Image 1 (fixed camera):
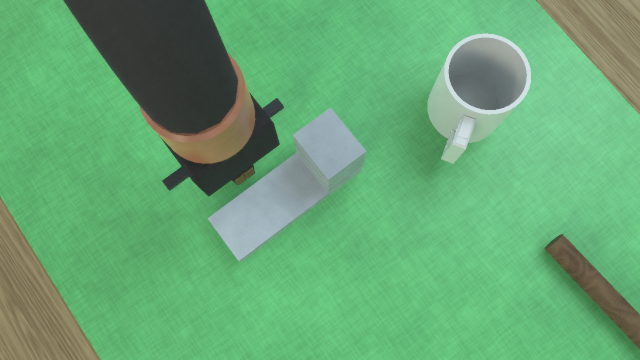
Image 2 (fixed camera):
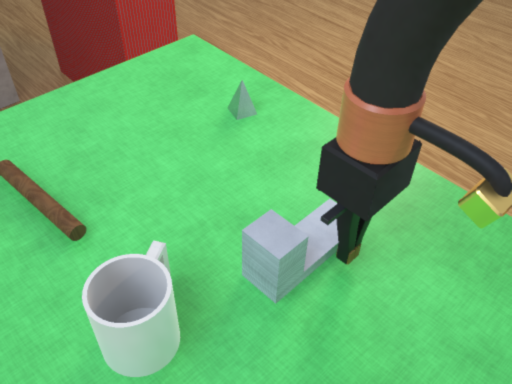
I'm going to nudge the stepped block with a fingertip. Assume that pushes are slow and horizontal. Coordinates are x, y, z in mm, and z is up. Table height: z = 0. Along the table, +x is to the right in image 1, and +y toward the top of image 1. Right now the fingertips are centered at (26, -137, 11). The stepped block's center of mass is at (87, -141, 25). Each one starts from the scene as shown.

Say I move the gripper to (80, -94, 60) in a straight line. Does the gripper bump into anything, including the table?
No.

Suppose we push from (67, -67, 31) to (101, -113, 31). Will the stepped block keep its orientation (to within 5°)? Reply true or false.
false

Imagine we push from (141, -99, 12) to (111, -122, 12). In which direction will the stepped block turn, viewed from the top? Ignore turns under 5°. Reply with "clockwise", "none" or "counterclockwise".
none

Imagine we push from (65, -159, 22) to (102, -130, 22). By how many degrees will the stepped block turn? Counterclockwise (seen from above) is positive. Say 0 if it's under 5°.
0

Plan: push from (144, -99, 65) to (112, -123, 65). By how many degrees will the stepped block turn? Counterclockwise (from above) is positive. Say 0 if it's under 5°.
0

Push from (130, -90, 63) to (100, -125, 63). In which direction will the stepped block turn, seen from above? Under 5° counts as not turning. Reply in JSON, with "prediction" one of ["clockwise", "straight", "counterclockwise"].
{"prediction": "straight"}
